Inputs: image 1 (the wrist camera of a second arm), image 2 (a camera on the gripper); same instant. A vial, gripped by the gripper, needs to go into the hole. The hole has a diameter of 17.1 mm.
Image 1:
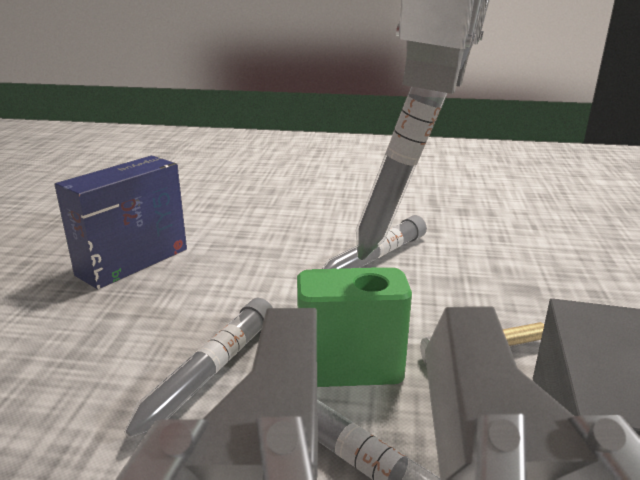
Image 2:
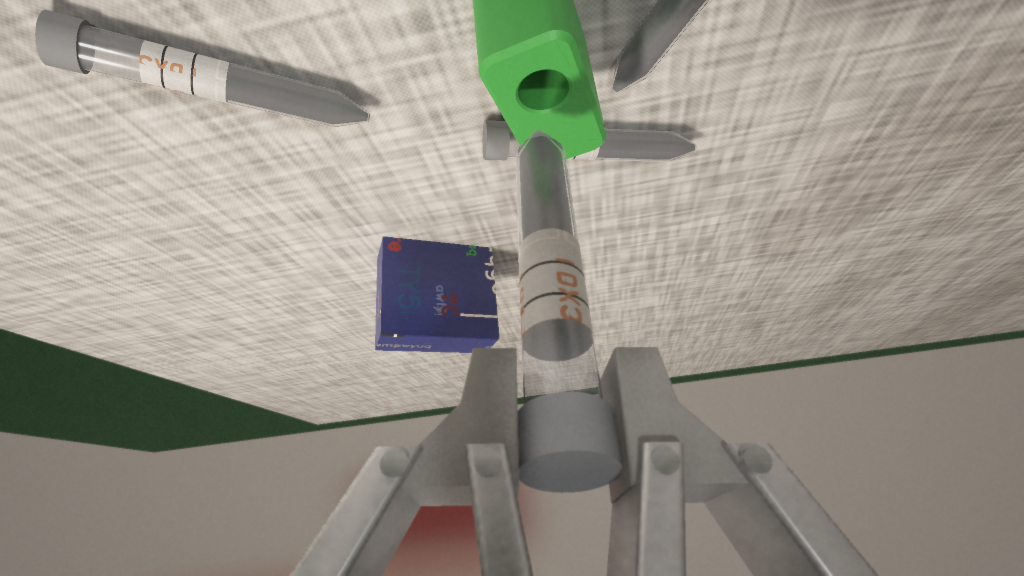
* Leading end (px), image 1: (360, 257)
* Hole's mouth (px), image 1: (371, 282)
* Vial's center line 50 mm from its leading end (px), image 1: (396, 170)
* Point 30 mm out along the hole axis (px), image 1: (374, 229)
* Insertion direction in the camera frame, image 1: [0.00, 0.90, 0.45]
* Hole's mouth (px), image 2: (543, 92)
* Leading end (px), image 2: (538, 134)
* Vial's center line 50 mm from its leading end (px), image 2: (547, 235)
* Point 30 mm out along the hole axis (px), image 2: (555, 165)
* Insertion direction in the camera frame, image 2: [-0.09, -0.90, 0.42]
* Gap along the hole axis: 12 mm
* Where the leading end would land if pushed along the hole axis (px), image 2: (534, 108)
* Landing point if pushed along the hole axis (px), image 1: (360, 277)

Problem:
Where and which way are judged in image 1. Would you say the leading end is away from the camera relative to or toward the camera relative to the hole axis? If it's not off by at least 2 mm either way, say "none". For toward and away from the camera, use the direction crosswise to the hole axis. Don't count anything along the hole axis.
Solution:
Away

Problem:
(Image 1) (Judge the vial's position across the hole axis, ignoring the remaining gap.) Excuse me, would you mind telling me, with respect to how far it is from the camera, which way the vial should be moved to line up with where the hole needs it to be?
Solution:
Nearer the camera

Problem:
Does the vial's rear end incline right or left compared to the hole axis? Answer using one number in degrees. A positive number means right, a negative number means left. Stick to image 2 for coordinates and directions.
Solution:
-1.4
